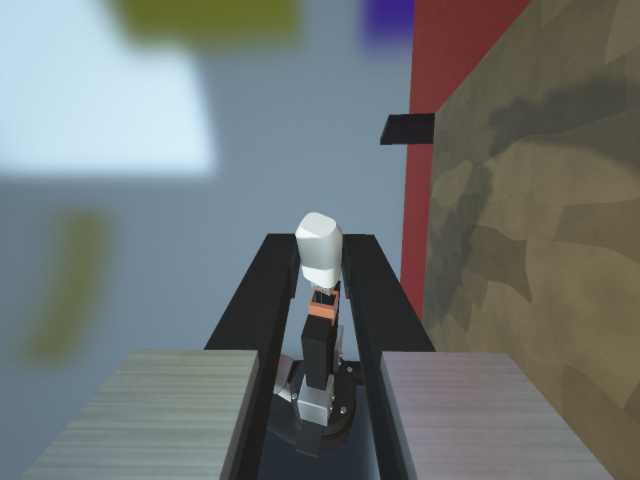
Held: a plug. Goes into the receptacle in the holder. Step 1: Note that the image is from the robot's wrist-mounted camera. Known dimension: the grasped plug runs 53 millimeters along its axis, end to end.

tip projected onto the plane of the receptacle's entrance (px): (323, 300)
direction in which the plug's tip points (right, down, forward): [0.05, 0.60, 0.80]
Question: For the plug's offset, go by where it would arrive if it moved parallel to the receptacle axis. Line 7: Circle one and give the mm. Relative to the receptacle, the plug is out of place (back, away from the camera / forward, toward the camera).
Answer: Forward, toward the camera, 1.4 mm
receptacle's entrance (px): (324, 298)
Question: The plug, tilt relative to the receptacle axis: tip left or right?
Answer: right
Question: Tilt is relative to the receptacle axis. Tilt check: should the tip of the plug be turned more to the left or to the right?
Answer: left
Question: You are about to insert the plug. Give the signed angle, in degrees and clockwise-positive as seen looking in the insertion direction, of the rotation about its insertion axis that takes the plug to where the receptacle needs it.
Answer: -17°
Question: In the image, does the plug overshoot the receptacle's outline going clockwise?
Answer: Yes.
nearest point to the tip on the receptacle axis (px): (324, 284)
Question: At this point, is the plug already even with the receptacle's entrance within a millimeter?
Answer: no
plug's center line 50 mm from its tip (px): (318, 229)
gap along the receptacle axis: 12.5 mm
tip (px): (323, 286)
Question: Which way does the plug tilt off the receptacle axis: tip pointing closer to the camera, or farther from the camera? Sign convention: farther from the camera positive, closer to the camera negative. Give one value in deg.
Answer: 12
